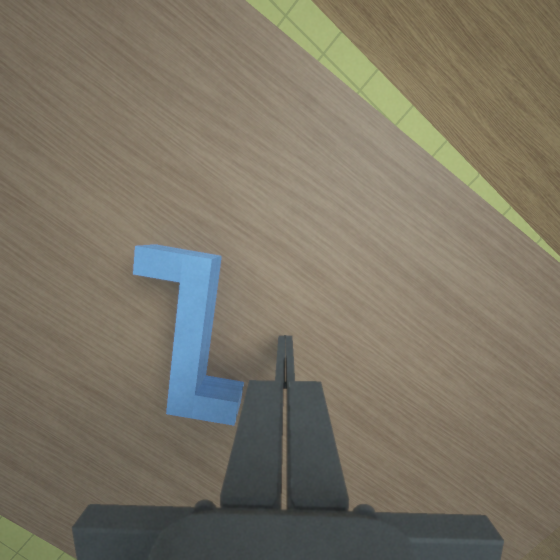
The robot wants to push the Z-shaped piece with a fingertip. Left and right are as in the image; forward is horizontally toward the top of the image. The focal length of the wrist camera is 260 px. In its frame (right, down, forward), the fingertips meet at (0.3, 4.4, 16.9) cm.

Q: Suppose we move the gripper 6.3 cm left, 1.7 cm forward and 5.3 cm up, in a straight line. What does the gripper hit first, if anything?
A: Nothing

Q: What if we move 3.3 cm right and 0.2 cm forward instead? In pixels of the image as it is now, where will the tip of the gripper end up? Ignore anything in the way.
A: (337, 346)

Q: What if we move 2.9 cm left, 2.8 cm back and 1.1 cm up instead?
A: (239, 396)
